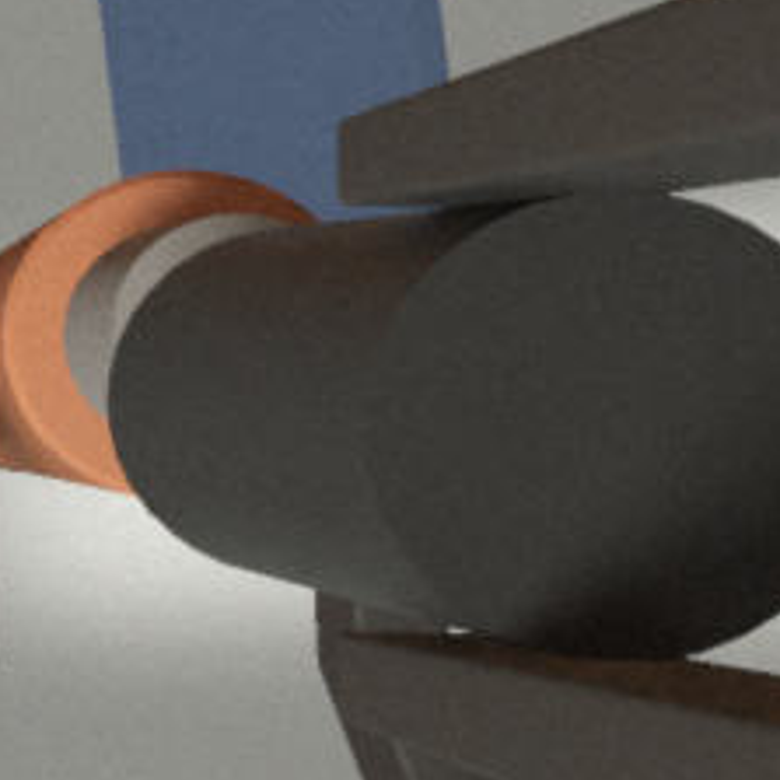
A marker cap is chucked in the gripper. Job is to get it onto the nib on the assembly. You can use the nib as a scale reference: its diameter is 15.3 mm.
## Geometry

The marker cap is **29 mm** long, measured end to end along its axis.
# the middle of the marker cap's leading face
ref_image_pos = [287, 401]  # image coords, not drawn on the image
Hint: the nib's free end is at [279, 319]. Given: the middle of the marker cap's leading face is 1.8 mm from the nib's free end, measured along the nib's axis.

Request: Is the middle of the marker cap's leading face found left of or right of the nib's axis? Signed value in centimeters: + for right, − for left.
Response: -0.01
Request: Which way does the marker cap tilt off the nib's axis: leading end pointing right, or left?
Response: left
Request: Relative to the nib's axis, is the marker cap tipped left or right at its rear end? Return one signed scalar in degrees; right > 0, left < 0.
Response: +10
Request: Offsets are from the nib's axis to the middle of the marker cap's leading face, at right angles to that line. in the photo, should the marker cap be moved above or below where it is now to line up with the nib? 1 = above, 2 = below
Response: 1
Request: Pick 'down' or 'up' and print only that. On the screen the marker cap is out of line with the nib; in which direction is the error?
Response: down
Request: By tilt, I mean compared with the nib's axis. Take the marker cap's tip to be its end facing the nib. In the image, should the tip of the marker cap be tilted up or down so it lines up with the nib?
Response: down
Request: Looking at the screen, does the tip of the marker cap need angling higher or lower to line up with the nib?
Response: Lower
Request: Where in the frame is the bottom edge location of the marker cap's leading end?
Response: [288, 575]
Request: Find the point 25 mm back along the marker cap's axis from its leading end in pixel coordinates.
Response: [558, 423]
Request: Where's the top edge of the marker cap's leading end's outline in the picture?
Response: [287, 227]
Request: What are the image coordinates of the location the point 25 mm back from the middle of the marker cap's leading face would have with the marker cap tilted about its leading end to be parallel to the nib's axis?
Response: [440, 398]
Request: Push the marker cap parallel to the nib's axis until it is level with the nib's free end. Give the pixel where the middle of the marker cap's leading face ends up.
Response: [279, 401]
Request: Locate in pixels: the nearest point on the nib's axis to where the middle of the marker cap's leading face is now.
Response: [287, 317]
